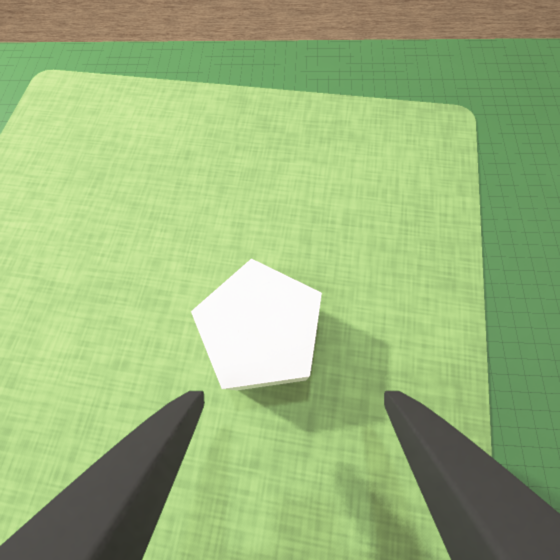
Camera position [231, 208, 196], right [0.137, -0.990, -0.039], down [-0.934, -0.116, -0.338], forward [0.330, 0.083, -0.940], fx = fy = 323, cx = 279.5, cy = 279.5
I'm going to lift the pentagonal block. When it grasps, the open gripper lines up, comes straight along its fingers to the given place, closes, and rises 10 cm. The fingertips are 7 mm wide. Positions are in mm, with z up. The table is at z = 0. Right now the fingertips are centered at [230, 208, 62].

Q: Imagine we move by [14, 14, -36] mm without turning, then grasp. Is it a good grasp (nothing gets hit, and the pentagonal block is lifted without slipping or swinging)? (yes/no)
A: yes

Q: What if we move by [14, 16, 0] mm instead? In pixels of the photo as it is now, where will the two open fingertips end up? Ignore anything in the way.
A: [175, 356] and [346, 356]

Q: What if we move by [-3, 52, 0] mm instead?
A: [79, 385] and [251, 385]

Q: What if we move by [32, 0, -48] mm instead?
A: [238, 337] and [363, 336]

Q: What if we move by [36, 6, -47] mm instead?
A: [229, 328] and [352, 328]

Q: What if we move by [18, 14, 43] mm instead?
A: [130, 325] and [374, 324]

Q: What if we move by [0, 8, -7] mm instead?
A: [189, 394] and [359, 394]

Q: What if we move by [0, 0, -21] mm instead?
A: [216, 396] and [370, 396]

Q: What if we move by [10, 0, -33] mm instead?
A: [226, 375] and [366, 375]
